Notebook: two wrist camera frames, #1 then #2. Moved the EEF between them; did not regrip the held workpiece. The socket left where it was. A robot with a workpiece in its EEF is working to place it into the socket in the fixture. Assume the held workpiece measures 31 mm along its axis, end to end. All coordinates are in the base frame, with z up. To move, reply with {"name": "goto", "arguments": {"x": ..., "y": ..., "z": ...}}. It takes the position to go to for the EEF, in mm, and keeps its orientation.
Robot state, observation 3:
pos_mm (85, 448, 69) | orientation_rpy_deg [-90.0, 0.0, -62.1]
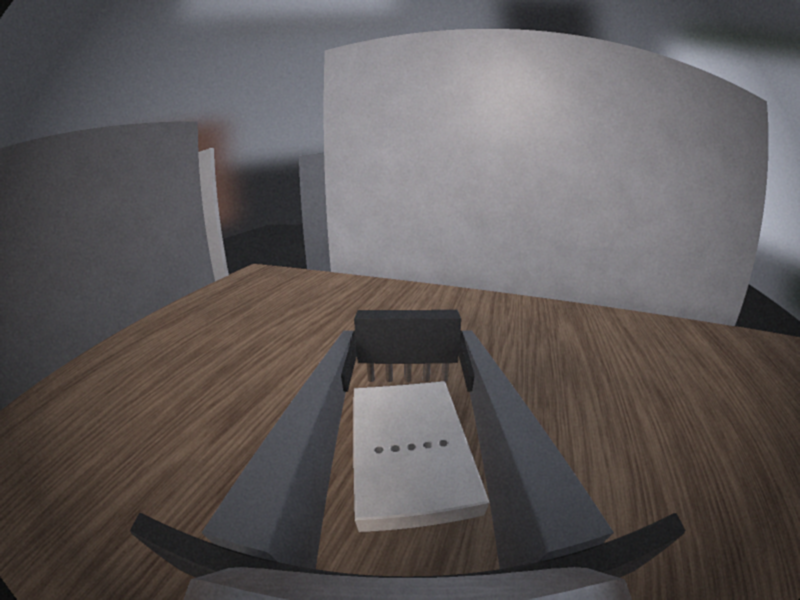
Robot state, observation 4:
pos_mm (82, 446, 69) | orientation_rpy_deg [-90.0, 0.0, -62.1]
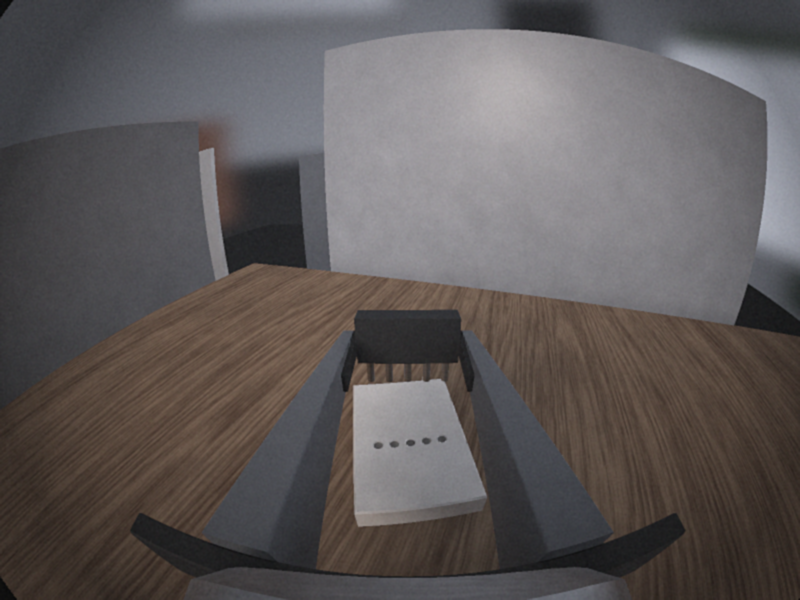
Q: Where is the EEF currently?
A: (82, 446, 69)

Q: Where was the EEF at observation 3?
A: (85, 448, 69)
